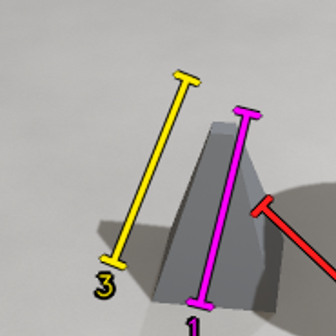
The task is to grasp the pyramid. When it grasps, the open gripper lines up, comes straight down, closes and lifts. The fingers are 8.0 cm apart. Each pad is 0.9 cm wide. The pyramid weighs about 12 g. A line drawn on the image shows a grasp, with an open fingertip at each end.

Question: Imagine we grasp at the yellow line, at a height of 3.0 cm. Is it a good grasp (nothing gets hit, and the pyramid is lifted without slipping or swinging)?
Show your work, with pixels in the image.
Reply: Open fingertips: (113, 262) and (187, 78)
Way in: clear.
Between the pads: nothing. They close 0.6 cm to the side of it.
Answer: No
